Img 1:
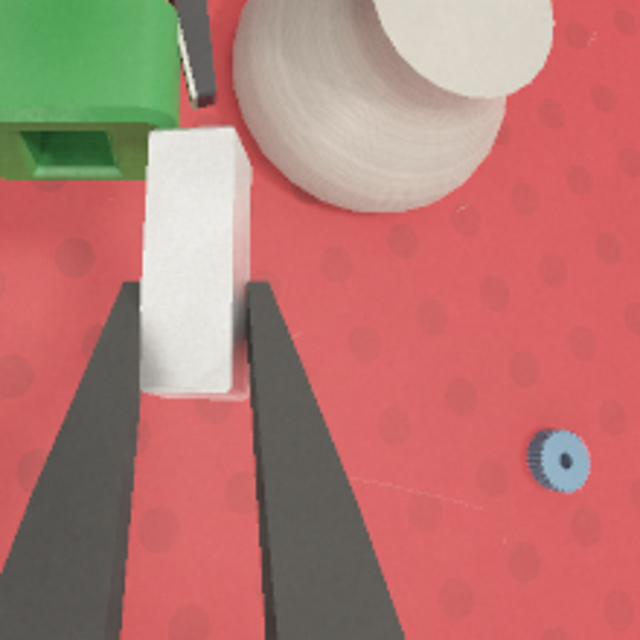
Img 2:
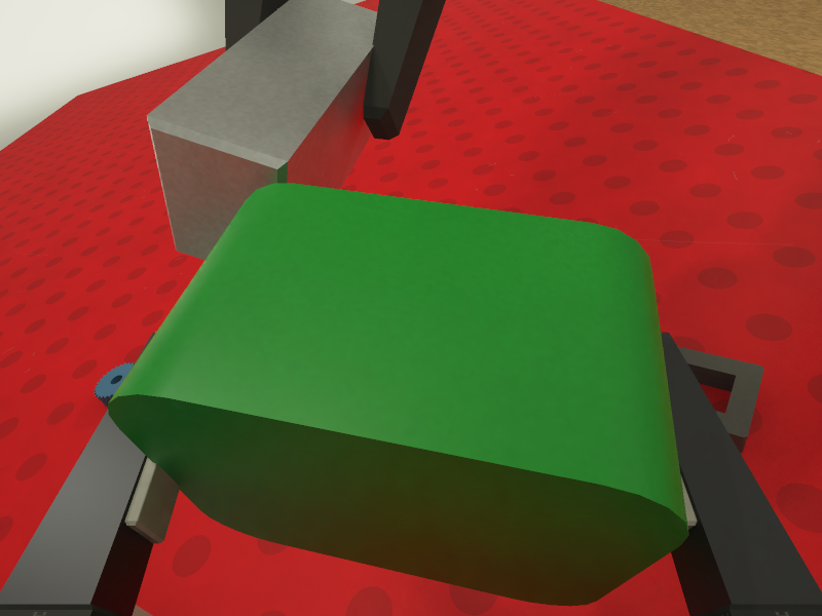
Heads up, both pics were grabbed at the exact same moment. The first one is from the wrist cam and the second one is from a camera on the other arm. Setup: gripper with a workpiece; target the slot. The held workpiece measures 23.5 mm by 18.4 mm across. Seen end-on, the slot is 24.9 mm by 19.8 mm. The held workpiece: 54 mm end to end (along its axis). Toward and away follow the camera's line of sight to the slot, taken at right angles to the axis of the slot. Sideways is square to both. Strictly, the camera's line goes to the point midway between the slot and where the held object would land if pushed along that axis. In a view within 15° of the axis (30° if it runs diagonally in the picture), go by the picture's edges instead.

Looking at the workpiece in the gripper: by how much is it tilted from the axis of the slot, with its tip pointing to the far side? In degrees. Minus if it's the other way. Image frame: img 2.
-1
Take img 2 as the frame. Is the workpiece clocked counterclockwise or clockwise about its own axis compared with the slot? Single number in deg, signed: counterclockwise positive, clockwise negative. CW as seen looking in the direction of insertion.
12
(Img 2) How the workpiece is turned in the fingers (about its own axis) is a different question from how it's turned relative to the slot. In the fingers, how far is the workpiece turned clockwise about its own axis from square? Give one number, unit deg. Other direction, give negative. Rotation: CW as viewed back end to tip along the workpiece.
-12
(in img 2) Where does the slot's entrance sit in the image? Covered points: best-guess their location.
(439, 309)
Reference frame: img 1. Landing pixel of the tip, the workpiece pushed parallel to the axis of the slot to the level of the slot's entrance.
(202, 137)
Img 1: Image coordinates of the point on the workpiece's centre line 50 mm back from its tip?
(196, 374)
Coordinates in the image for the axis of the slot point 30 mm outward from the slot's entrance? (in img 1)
(60, 278)
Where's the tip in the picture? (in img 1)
(202, 145)
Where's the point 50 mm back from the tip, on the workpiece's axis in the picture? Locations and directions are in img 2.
(338, 69)
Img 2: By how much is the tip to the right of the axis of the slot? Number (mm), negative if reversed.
-33.4
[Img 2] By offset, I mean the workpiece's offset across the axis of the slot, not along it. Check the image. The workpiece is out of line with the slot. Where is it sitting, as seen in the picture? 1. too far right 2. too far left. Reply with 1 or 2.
2
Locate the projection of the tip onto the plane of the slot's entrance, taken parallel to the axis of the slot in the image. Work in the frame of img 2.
(214, 224)
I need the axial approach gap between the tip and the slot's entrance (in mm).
2.1 mm
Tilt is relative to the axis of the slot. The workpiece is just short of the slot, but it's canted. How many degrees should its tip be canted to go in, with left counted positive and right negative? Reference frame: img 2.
-2°
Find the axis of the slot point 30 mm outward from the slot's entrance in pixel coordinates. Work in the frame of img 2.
(467, 186)
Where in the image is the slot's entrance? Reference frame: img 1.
(68, 154)
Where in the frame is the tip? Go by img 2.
(221, 215)
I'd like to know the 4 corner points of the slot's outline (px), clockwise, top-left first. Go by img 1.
(15, 133), (104, 133), (115, 173), (37, 173)
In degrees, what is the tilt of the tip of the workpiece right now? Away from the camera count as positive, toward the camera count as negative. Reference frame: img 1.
-2°
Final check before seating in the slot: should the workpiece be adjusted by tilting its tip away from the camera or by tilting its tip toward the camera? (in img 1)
It should be adjusted by tilting its tip 2° away from the camera.
